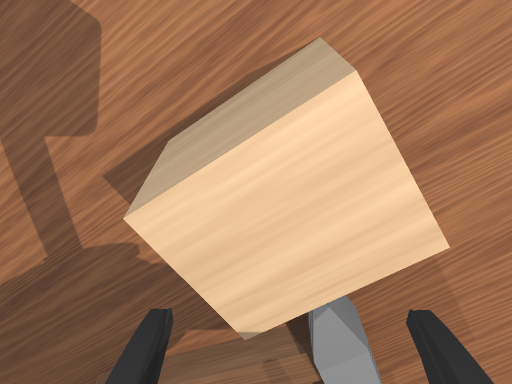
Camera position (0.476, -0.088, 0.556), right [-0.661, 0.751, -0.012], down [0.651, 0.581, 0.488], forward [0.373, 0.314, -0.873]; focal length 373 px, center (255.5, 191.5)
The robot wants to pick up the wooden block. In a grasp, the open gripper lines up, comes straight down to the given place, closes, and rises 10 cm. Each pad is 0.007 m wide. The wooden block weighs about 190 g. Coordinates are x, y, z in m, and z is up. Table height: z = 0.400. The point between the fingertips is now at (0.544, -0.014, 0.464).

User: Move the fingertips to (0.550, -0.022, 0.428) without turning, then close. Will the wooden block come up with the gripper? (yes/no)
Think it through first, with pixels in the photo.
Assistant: Open fingertips: (166, 249) and (356, 249)
Their height above the table: 0.028 m
Way in: clear.
The fingers overlap it by 0.035 m from their tips.
They meet a corner or a slope.
That's too steep for friction to hold.
Answer: no

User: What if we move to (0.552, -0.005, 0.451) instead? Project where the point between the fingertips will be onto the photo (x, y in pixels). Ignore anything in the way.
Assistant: (291, 311)

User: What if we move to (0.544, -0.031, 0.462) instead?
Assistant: (252, 286)
